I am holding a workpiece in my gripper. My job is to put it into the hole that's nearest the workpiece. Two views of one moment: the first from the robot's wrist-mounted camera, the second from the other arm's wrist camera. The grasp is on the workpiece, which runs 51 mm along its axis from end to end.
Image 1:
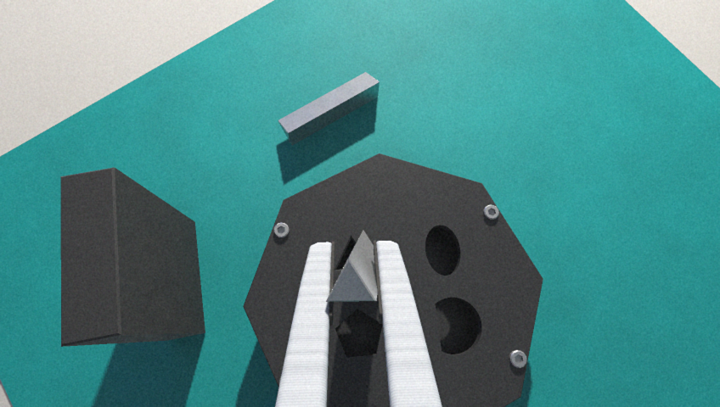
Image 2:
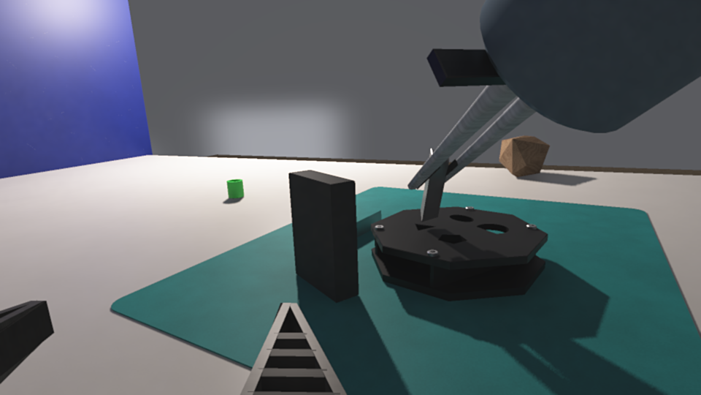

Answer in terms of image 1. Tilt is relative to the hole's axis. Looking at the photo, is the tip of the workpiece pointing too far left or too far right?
It's pointing too far right.

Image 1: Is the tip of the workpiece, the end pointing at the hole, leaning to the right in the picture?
Yes

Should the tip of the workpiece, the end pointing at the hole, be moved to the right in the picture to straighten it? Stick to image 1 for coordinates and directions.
No

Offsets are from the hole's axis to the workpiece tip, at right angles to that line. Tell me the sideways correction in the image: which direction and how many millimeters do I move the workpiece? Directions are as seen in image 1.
Left, 4 mm

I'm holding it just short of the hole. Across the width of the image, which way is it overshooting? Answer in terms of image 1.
To the right.

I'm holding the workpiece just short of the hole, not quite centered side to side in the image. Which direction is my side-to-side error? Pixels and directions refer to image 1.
Rightward.

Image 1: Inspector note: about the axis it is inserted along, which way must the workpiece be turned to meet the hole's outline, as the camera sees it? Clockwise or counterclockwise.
counterclockwise

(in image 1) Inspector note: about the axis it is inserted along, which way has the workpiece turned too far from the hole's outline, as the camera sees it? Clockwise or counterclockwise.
clockwise

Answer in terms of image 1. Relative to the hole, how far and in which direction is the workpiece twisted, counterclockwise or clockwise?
It's twisted 4° clockwise.

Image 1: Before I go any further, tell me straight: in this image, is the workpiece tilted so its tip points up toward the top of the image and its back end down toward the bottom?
Yes

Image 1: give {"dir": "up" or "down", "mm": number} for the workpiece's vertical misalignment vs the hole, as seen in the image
{"dir": "up", "mm": 2}

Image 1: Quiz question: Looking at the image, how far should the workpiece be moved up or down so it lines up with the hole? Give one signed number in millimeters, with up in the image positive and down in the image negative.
-2 mm

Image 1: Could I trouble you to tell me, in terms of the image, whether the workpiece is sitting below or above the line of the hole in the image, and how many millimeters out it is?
Above, 2 mm
